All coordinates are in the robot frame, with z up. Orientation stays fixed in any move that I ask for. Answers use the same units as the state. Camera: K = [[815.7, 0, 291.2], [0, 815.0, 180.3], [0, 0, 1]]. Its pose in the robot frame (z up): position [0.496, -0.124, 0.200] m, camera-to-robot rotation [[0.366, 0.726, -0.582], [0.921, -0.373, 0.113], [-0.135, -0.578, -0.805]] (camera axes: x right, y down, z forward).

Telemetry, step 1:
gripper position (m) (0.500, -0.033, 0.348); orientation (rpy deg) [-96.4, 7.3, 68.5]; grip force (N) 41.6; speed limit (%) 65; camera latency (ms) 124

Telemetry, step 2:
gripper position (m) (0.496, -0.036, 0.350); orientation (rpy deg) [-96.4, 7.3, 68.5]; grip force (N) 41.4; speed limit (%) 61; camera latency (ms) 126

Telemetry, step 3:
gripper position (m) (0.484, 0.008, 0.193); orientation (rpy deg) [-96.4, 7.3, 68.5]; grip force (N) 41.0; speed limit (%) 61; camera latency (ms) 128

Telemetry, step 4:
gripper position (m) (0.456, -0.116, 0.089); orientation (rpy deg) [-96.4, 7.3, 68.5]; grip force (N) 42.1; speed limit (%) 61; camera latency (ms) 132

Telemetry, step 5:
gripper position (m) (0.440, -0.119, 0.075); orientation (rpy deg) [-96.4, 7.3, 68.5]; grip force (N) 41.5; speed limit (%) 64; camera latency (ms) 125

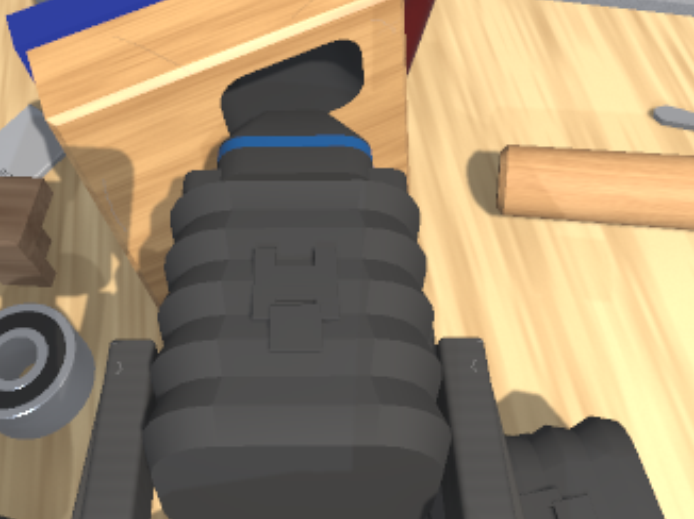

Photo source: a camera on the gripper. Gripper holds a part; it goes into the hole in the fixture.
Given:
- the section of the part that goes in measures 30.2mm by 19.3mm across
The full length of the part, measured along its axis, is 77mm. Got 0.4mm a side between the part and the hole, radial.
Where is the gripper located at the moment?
(0.440, -0.119, 0.075)
